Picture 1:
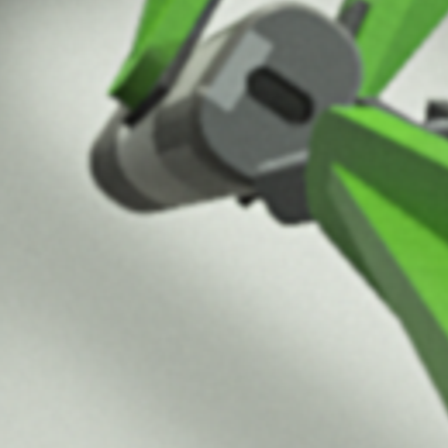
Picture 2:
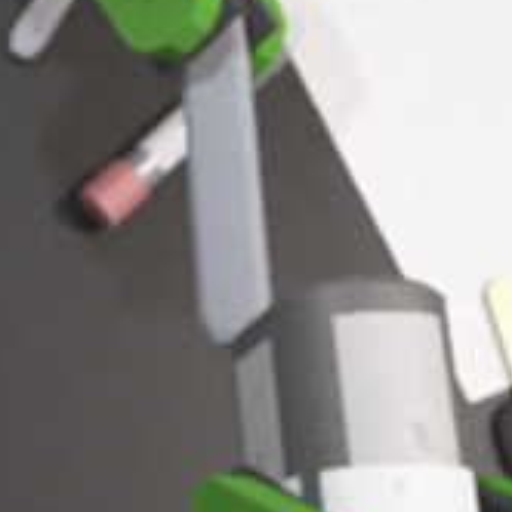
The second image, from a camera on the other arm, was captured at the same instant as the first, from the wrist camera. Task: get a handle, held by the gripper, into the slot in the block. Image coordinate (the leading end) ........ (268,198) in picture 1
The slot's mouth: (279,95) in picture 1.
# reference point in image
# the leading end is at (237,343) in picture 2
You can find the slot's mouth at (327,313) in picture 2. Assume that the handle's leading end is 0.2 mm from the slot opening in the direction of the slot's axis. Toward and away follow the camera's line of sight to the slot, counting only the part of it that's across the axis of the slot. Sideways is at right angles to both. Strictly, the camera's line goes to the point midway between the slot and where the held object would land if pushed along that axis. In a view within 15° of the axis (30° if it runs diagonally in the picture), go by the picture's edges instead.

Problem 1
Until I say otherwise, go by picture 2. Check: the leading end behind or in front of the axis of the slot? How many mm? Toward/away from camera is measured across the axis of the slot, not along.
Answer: behind, 9.8 mm
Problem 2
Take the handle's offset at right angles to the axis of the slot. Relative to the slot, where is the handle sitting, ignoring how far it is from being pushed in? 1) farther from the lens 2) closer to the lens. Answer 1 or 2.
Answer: 1
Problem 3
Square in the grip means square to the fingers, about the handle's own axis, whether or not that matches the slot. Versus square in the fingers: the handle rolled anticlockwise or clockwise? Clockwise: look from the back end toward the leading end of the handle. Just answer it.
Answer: anticlockwise
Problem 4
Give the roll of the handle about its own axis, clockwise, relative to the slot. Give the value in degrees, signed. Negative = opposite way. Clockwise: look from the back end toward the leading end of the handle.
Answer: 33
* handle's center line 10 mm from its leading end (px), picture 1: (293,192)
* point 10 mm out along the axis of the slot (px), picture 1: (305,85)
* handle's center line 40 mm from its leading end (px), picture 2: (214,70)
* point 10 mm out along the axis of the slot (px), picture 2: (318,236)
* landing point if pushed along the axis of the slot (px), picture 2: (237,344)
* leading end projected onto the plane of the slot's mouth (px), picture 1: (267,198)
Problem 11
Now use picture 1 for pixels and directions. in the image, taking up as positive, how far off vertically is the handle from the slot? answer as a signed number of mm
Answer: -13.2 mm
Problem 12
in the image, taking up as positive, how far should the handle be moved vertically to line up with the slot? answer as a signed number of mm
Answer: +13.2 mm
